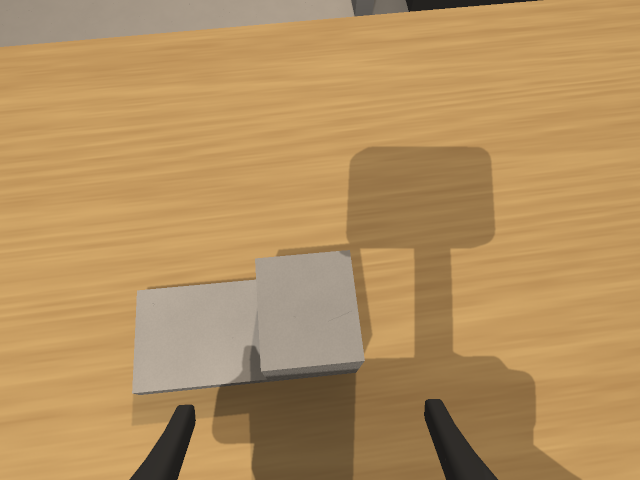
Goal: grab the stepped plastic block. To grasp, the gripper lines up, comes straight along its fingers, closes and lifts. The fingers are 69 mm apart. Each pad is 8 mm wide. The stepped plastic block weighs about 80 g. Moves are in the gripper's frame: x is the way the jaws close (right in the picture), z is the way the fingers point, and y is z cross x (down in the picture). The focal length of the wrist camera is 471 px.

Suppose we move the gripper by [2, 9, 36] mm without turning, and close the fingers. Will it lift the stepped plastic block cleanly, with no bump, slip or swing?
No.

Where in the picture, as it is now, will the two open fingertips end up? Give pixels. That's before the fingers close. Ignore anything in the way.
[224, 370] and [405, 366]

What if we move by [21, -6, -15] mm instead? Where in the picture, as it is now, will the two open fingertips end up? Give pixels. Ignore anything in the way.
[261, 429] and [517, 422]

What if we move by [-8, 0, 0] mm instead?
[168, 414] and [398, 409]

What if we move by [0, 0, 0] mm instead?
[195, 414] and [424, 409]

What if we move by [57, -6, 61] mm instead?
[363, 304] and [524, 301]
